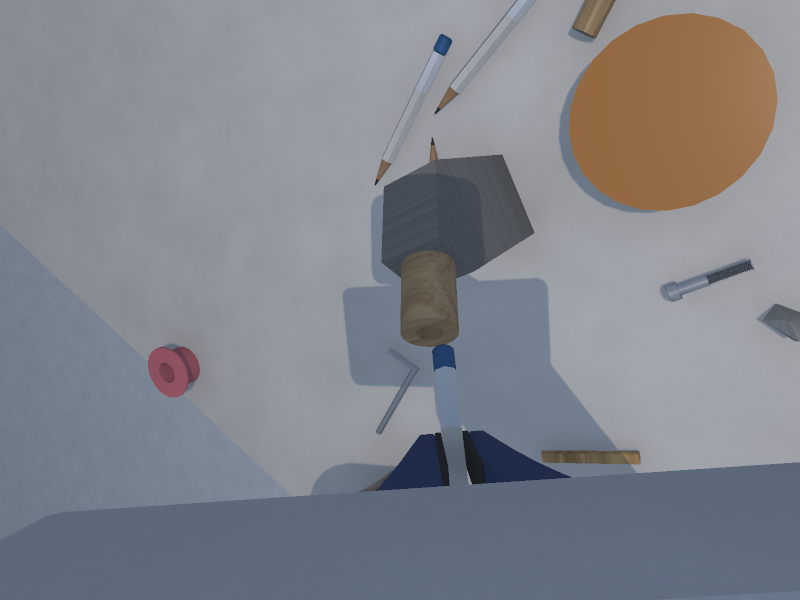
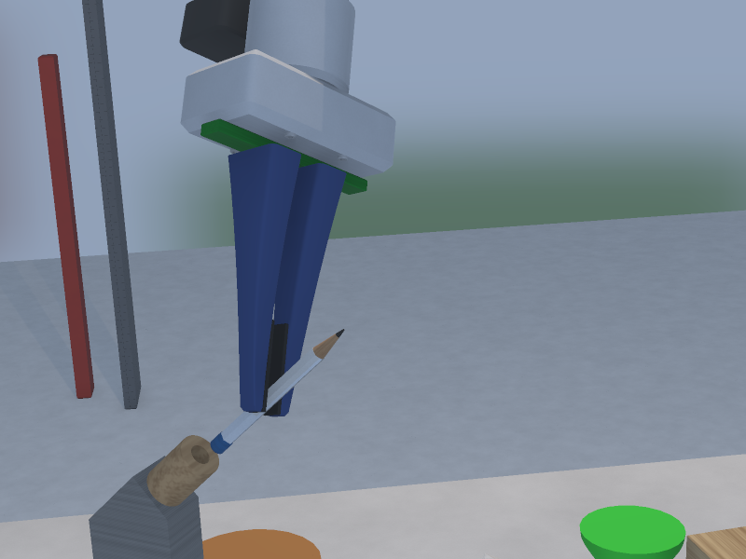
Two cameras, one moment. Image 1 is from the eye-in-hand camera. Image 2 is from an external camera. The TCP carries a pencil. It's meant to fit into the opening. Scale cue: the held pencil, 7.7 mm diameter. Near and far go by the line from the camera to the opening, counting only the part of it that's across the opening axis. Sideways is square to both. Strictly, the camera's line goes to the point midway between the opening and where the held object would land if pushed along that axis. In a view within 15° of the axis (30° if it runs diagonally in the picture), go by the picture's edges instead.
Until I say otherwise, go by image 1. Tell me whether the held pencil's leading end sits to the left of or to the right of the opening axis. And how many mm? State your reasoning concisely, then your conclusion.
Leading end at (442, 348), opening at (429, 333)
Gap along the axis ≈ 6.3 mm
Pushed straight in, it lands at (442, 332)
Its miss has a component of 12.4 px to the right
Scale that way ≈ 2.81 px/mm
Offset = 12.4 / 2.81 = 4.4 mm
Answer: 4.4 mm right

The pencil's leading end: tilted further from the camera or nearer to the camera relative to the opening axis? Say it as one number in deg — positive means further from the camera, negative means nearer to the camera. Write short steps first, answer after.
Leading end at (442, 348)
30 mm back along its center line: (451, 429)
If it were straight, that would be at (445, 431)
The difference has a component of 1.2 px nearer to the camera
At about 1.07 px/mm, that's 1.2 / 1.07 = 1.1 mm
Its tail end leans asin(1.1 / 30) = 2° that way, so its leading end points further from the camera
Answer: 2

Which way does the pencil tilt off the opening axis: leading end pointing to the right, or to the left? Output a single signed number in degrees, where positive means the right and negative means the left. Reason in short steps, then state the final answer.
Leading end at (442, 348)
30 mm back along its center line: (451, 429)
If it were straight, that would be at (445, 431)
The difference has a component of 5.5 px to the right
At about 3.13 px/mm, that's 5.5 / 3.13 = 1.8 mm
Its tail end leans asin(1.8 / 30) = 3° that way, so its leading end points to the left
Answer: -3

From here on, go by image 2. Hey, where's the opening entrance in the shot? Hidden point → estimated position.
(200, 454)

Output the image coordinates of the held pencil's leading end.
(215, 448)

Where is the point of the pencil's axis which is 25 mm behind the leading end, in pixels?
(248, 417)

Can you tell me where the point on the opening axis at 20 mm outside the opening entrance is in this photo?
(224, 431)

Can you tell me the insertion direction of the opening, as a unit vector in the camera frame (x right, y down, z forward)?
[-0.63, 0.60, 0.50]

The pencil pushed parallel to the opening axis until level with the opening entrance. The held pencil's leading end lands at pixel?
(208, 455)
